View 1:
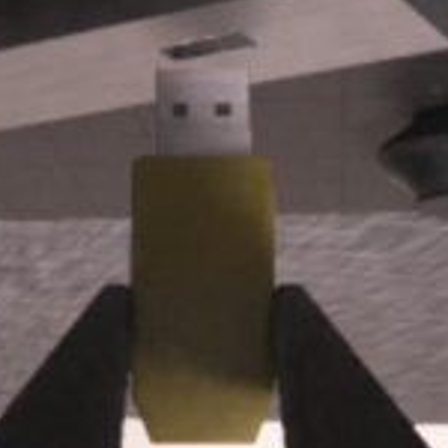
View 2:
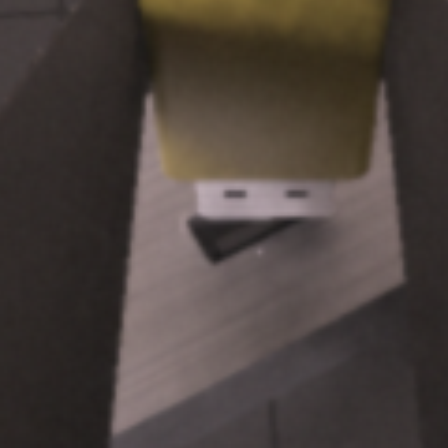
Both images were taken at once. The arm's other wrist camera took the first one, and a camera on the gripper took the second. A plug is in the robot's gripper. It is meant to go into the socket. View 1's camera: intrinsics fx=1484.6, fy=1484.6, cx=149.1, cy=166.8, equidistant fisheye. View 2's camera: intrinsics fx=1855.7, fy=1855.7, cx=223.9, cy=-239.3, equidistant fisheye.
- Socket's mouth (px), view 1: (207, 47)
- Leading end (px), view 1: (202, 73)
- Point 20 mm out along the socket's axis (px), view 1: (207, 197)
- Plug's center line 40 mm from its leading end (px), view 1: (202, 384)
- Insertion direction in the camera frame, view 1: [0.01, -0.96, 0.27]
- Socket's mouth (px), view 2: (258, 212)
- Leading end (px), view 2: (265, 195)
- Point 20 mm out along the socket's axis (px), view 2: (257, 120)
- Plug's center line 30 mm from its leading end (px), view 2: (265, 41)
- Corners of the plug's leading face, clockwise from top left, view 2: (199, 172), (332, 172), (332, 218), (198, 218)
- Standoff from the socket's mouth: 3.5 mm
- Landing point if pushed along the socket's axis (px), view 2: (265, 210)
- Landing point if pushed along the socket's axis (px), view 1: (201, 47)
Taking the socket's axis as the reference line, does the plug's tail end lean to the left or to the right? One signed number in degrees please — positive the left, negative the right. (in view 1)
0
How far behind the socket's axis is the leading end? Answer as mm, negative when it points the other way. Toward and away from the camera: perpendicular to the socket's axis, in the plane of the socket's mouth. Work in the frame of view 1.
0.2
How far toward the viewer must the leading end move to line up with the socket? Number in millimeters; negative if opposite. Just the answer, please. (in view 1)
0.2
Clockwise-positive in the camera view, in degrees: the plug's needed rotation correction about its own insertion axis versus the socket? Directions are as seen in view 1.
-29°
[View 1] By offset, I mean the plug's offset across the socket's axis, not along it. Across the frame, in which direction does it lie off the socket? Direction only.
left
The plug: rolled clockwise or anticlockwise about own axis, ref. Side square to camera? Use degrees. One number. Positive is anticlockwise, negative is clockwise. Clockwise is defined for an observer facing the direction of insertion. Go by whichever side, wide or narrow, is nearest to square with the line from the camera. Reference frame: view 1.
0
